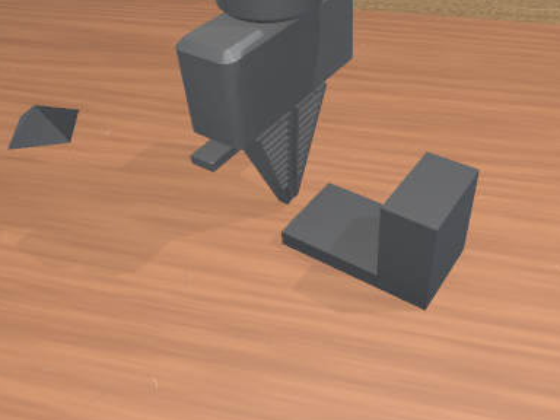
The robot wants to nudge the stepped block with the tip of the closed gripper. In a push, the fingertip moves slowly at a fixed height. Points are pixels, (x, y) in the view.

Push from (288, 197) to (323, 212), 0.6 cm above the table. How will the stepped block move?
It slides along with almost no turn.
